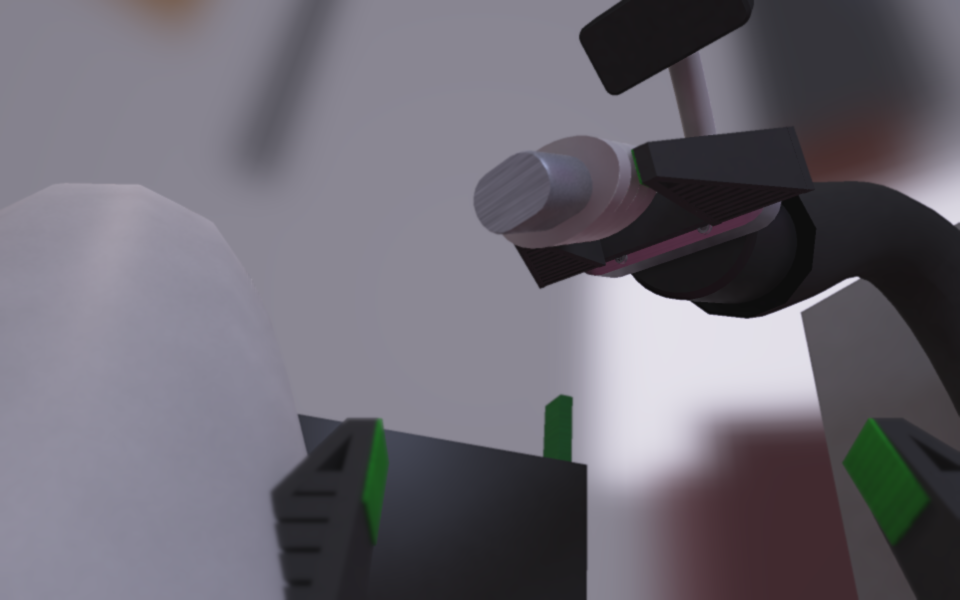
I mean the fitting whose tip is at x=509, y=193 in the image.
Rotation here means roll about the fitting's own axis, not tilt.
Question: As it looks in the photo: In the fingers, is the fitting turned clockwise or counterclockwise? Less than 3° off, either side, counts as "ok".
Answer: counterclockwise
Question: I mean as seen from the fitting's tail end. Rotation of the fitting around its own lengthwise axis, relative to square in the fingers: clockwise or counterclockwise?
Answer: clockwise
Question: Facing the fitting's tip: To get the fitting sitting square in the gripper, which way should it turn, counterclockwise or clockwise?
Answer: clockwise
